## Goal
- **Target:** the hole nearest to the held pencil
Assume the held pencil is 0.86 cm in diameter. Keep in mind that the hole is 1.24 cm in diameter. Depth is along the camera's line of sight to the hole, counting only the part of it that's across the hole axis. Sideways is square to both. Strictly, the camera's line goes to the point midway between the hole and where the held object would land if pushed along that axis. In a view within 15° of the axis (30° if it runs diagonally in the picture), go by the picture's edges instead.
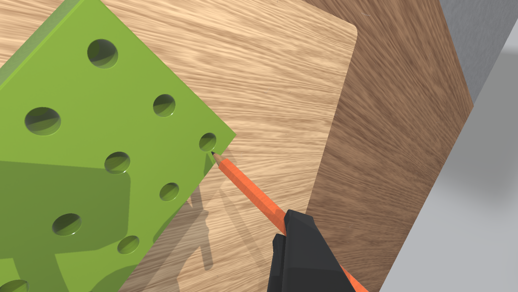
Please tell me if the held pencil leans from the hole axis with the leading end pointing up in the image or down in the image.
up
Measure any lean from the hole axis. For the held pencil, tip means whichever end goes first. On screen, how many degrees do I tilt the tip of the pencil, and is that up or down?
7.8°, down
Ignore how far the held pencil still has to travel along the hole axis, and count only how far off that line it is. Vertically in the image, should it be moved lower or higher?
Higher
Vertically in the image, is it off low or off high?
Low
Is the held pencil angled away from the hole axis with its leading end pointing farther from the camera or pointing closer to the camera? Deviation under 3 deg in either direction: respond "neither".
closer
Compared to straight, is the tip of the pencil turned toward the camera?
Yes
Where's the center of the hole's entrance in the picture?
[208, 142]
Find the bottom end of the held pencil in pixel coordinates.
[211, 152]
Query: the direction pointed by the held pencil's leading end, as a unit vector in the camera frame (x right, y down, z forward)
[-0.61, -0.50, 0.62]
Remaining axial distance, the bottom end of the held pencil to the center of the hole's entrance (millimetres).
7 mm
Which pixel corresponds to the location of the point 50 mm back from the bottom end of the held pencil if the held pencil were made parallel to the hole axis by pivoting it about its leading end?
[266, 188]
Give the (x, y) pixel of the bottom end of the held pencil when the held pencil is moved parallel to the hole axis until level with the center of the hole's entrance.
[205, 147]
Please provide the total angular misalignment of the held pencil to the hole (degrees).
9.6 deg
